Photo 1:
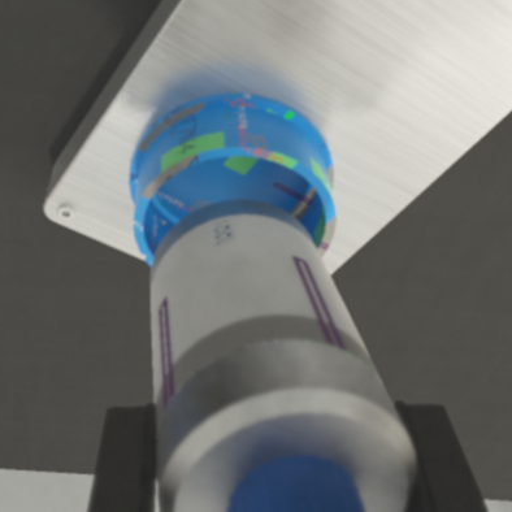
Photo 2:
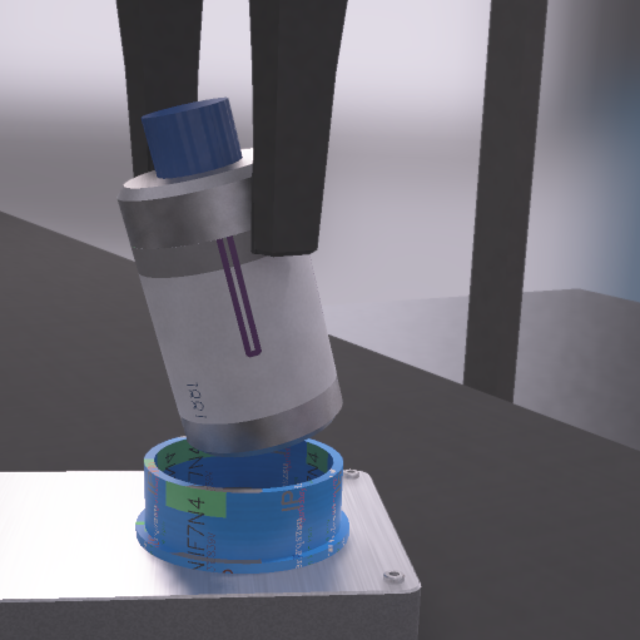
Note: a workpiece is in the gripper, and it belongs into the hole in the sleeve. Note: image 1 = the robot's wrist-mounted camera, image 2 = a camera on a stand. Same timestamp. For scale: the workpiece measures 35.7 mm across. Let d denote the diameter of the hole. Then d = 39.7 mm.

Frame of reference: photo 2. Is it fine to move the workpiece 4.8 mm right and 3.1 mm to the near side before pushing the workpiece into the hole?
No. That move goes the wrong way. Tilt the workpiece's tail end 15° right and 5° to the far side, pivoting on its leading end. Move the workpiece 4.8 mm left and 3.1 mm to the near side. Then push it straight in.
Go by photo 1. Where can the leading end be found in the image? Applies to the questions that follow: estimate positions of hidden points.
[233, 270]
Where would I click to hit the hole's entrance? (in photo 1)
[234, 228]
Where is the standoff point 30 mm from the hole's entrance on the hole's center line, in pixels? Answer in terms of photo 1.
[242, 343]
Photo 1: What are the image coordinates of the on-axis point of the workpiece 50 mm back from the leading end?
[280, 456]
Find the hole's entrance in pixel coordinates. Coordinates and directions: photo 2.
[244, 458]
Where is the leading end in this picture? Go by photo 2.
[266, 425]
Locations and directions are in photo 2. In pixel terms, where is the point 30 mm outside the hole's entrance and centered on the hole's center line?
[246, 326]
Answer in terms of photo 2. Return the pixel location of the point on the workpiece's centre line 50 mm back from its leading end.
[210, 206]
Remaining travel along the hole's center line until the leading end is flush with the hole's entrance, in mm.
6.9 mm
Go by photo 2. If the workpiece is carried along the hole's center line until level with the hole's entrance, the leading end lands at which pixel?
[265, 454]
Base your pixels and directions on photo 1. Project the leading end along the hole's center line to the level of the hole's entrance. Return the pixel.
[232, 247]
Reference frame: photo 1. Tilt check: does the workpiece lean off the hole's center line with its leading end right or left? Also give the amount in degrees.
left, 6°
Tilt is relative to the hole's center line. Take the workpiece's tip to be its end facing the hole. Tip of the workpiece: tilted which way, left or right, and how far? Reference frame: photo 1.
6° to the left
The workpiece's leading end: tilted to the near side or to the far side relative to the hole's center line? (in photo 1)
far side
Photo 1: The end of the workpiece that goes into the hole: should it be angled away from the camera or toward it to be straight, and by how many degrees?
Toward the camera, 14°
